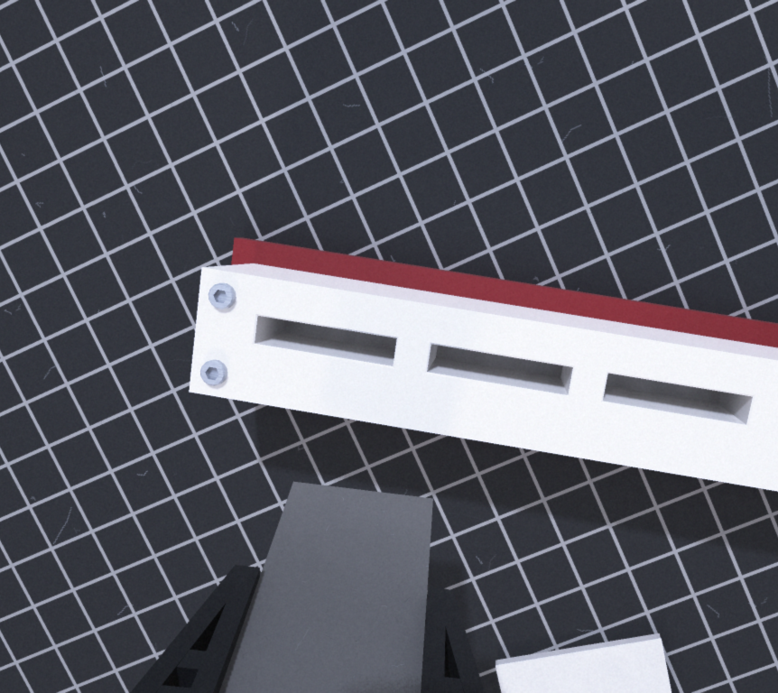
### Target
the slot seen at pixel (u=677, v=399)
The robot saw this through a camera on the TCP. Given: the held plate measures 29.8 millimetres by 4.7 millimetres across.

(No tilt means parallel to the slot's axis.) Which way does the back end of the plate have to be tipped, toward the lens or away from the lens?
Toward the lens
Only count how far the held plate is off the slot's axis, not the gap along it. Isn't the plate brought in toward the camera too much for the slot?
No
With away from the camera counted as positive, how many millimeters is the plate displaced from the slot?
14.5 mm
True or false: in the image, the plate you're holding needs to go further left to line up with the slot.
False
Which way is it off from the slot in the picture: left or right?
Left
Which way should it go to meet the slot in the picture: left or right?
Right
